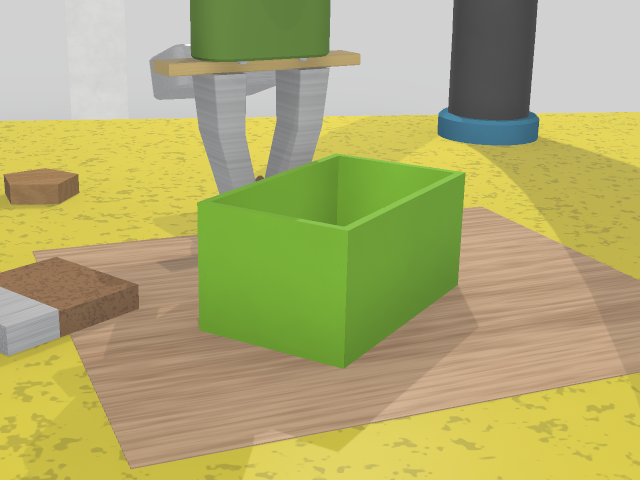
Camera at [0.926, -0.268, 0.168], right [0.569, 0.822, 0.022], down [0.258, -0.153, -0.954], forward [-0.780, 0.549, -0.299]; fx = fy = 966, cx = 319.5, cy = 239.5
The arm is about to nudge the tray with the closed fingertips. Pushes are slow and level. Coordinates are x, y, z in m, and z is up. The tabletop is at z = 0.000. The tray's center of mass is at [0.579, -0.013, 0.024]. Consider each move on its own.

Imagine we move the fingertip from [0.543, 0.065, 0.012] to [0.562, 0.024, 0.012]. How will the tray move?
It slides along with almost no turn.

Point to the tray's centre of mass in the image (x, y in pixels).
[338, 258]

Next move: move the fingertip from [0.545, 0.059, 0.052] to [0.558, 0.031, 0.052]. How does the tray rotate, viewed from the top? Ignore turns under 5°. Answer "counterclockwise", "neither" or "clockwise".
neither
